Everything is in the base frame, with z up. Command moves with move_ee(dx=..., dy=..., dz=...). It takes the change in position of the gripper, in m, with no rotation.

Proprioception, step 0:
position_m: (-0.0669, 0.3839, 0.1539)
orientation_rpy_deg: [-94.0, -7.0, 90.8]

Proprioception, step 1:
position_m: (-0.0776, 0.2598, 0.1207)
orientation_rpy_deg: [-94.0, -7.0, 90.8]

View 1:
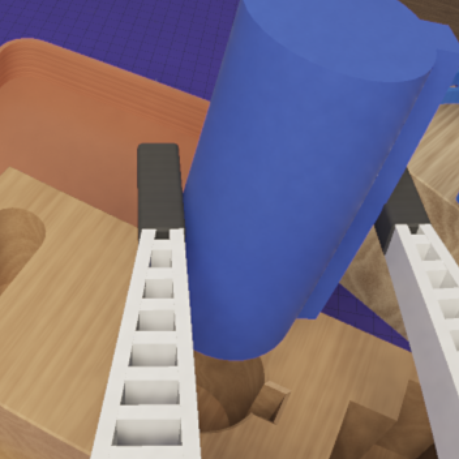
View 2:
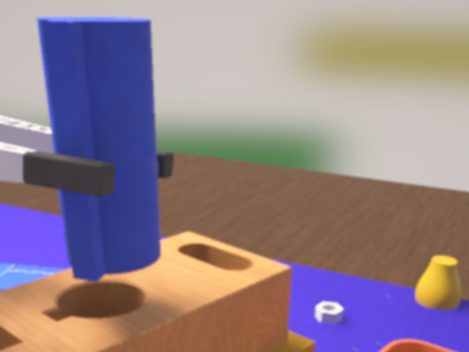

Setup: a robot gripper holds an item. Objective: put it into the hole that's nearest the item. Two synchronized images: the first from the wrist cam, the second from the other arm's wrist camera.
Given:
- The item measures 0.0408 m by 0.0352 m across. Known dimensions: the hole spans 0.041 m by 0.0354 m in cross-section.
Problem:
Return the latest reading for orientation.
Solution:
[-94.0, -7.0, 90.8]
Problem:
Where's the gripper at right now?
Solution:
(-0.0776, 0.2598, 0.1207)
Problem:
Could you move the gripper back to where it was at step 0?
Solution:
move_ee(dx=0.0107, dy=0.1241, dz=0.0332)
